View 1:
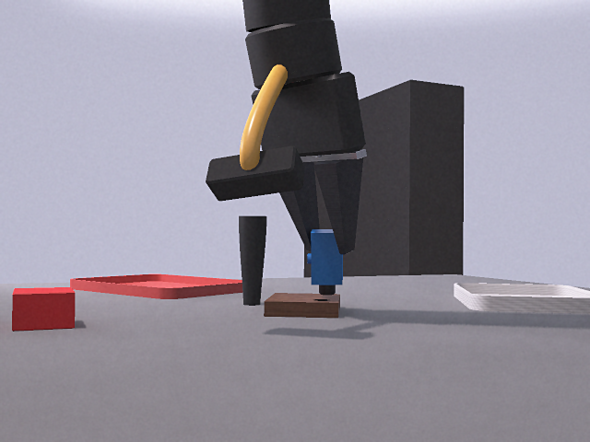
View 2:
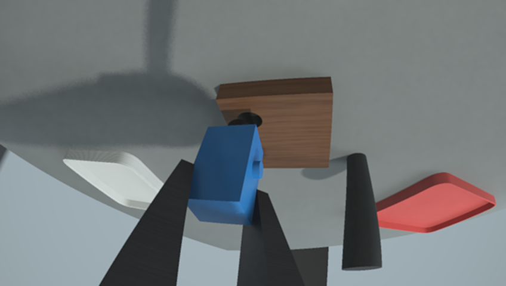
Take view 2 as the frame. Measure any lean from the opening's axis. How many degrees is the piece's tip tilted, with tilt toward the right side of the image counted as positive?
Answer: 3°
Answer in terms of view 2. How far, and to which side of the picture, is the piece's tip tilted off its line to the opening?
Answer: 3° to the right
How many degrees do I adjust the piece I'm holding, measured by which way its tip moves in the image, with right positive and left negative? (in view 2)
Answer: -3°
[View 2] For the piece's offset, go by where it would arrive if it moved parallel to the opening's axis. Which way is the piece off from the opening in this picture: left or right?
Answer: left
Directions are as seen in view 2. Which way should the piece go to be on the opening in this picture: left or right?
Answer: right
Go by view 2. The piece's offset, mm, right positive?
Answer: -5.1 mm
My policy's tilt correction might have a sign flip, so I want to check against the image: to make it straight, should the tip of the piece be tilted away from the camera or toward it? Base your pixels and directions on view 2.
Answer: The tip should be tilted toward the camera.
